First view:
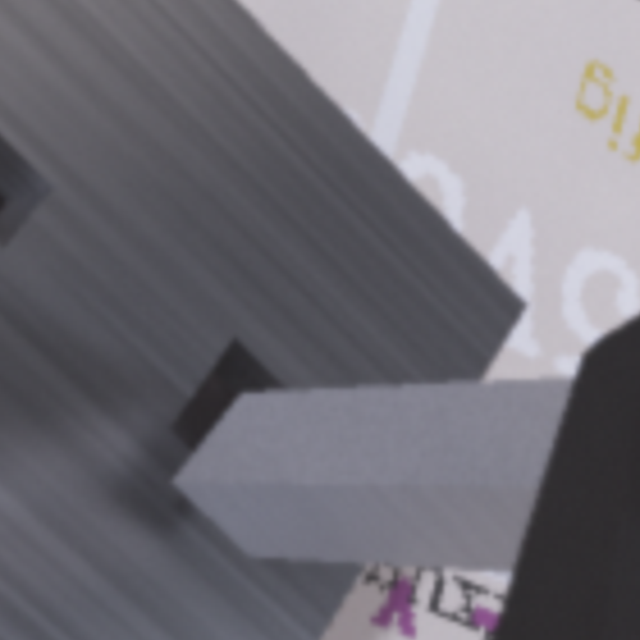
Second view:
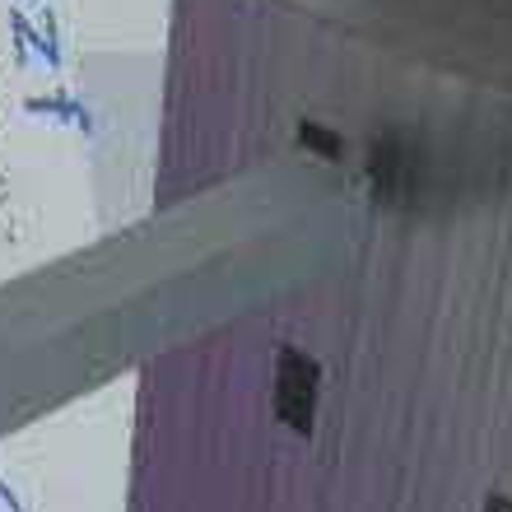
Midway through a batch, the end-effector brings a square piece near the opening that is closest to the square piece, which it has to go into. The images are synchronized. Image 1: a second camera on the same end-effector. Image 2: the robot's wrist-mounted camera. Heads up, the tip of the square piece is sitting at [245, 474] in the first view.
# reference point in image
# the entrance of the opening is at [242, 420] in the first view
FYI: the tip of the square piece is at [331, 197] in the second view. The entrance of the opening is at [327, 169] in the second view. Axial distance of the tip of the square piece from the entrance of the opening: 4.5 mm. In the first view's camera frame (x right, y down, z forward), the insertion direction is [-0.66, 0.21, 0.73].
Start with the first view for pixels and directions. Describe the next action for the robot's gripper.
Swing the square piece's tail end 3 degrees up in the image and 5 degrees away from the camera, pivoting on its tip. Shift the square piece 3.6 mm up in the image and 3.0 mm away from the camera. Then push it straight in.
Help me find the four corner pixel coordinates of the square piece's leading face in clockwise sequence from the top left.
[242, 393], [316, 467], [249, 556], [171, 481]
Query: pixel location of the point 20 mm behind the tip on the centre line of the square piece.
[403, 475]
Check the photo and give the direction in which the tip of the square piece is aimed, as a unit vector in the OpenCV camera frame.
[-0.60, 0.15, 0.78]
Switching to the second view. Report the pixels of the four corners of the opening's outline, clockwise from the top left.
[300, 115], [366, 147], [354, 225], [290, 190]
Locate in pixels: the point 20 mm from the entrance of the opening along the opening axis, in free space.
[169, 225]
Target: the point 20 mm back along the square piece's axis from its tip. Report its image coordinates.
[182, 270]
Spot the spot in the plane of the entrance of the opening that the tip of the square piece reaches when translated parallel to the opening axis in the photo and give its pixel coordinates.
[365, 185]
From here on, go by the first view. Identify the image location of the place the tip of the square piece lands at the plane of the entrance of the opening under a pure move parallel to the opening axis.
[209, 478]
